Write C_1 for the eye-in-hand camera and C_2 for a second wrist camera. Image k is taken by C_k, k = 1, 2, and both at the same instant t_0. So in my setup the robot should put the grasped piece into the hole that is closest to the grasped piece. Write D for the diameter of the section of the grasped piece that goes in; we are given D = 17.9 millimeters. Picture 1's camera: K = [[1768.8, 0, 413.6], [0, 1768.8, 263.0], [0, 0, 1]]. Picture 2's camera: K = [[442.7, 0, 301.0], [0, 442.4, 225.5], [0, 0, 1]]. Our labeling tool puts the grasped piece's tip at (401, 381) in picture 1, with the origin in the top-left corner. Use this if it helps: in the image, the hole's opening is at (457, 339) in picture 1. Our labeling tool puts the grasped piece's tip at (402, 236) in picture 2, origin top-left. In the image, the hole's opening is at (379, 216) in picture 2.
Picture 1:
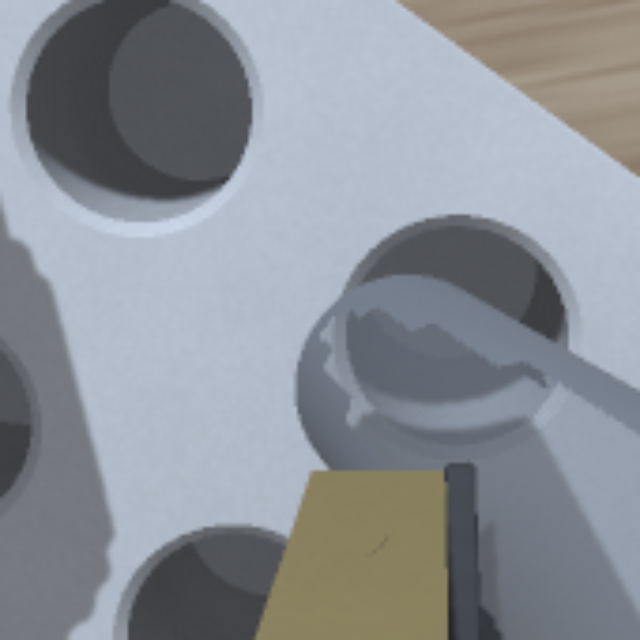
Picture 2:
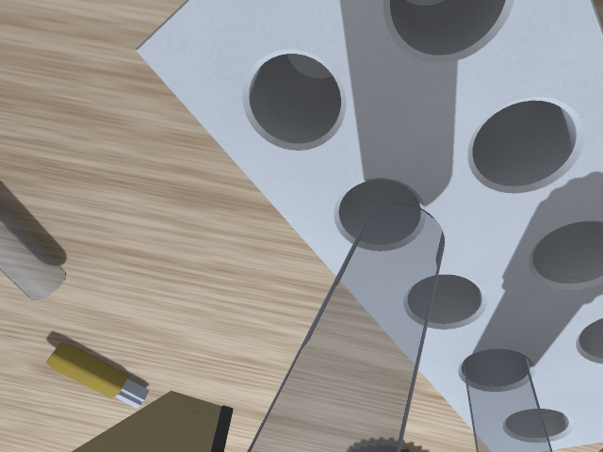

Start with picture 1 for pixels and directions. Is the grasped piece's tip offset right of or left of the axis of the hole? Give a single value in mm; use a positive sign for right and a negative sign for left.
-4.8
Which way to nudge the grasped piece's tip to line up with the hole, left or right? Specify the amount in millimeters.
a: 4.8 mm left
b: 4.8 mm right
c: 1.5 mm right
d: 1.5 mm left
b
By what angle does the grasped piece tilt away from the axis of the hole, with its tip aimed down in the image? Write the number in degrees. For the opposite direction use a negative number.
0
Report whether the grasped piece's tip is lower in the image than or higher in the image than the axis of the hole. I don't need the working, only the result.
Lower
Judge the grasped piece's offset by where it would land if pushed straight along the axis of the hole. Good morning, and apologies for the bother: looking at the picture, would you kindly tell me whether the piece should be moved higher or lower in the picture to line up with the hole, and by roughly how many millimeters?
Higher, by 2.2 mm
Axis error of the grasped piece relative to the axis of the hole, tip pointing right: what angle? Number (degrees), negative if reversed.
-14
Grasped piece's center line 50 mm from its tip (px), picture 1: (611, 565)
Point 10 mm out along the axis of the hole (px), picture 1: (460, 361)
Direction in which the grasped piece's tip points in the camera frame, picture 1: [-0.23, -0.13, 0.96]
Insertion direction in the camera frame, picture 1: [0.00, -0.14, 0.99]
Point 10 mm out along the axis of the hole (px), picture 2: (378, 244)
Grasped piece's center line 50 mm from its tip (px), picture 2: (329, 439)
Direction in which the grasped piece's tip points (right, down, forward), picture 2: [0.37, -0.52, 0.77]
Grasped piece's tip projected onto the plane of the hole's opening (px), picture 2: (402, 216)
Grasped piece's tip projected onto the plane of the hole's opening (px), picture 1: (402, 364)
